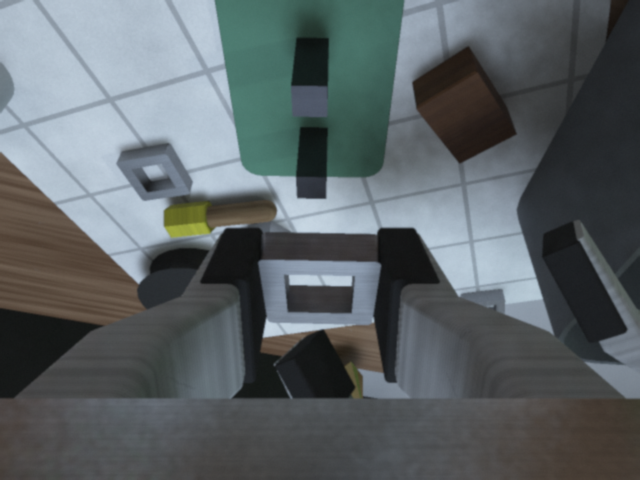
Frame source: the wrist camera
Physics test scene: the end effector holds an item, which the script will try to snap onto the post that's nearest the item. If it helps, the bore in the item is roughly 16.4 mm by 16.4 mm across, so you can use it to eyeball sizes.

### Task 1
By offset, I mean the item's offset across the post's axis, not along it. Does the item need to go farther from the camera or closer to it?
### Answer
Farther from the camera, by 4.1 mm.
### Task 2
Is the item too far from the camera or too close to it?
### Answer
Too close to the camera, by 4.1 mm.
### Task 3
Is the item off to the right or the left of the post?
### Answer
It's off to the right.
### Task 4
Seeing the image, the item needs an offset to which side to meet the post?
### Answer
The left
